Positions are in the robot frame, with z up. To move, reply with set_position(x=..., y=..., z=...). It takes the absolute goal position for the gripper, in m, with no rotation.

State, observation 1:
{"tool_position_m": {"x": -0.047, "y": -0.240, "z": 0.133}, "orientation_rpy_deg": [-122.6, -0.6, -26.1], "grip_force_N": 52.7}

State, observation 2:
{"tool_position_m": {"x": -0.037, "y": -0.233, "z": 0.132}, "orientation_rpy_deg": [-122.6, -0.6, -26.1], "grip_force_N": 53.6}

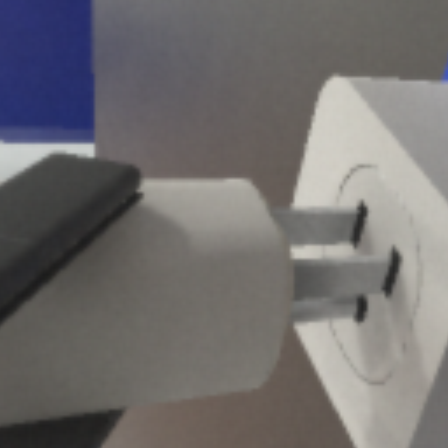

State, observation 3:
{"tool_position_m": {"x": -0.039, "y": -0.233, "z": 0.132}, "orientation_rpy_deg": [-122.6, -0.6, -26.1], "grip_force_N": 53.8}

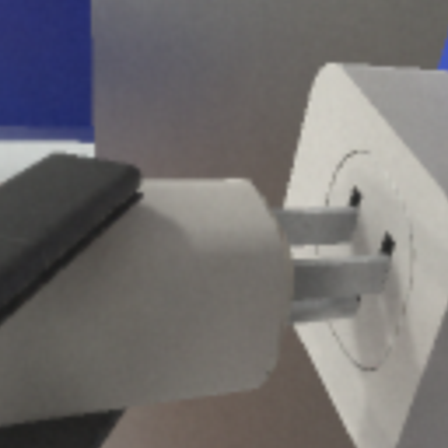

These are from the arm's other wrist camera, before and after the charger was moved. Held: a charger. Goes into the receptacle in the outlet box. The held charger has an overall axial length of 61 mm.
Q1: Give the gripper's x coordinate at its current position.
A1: -0.039
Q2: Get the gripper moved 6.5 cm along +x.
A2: set_position(x=0.026, y=-0.233, z=0.132)
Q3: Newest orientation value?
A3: [-122.6, -0.6, -26.1]
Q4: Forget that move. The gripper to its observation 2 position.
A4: set_position(x=-0.037, y=-0.233, z=0.132)
